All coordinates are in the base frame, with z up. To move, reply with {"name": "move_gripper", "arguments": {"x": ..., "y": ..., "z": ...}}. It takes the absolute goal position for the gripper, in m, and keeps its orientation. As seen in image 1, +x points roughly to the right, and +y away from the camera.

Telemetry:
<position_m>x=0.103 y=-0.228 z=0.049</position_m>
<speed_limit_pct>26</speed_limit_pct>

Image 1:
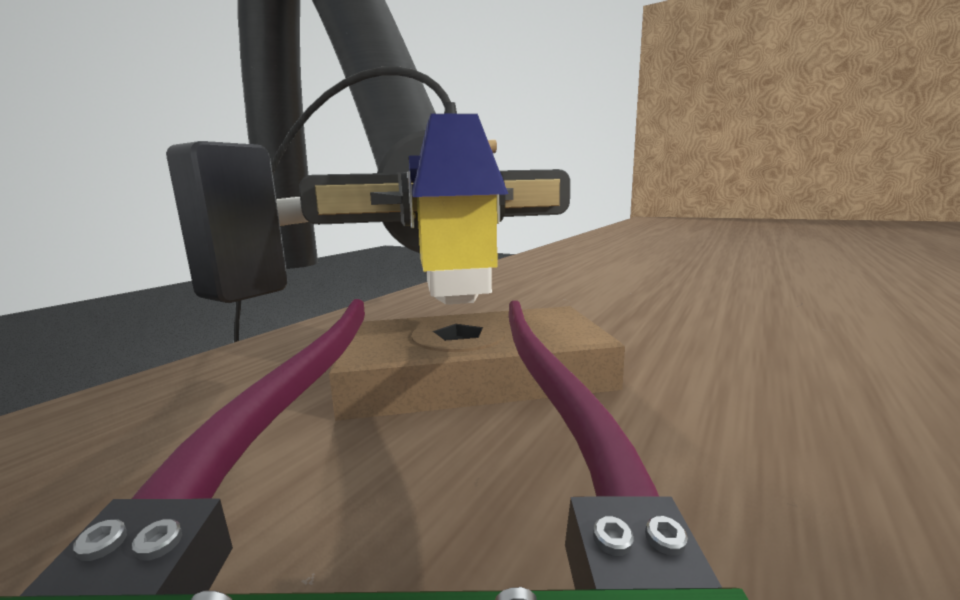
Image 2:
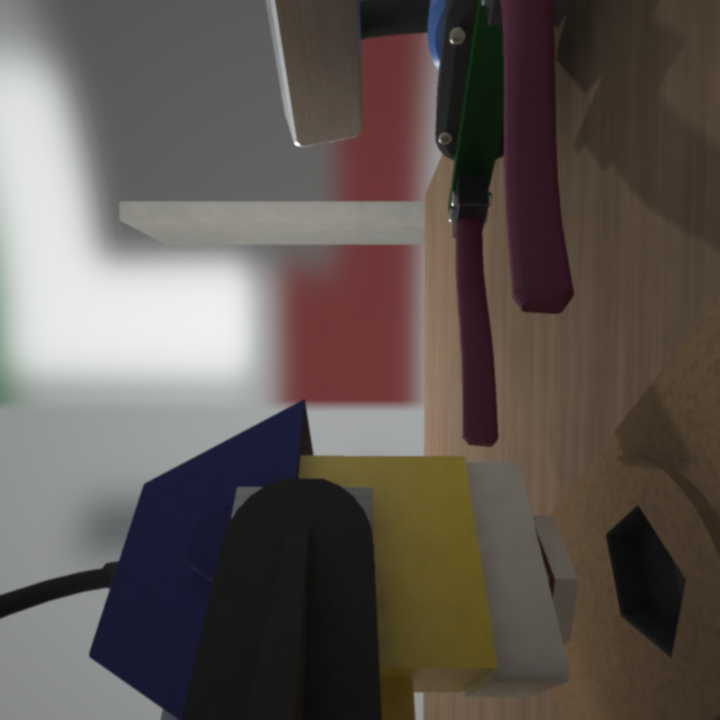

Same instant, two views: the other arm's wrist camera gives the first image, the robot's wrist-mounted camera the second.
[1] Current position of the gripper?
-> x=0.103 y=-0.228 z=0.049
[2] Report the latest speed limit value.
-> 26%
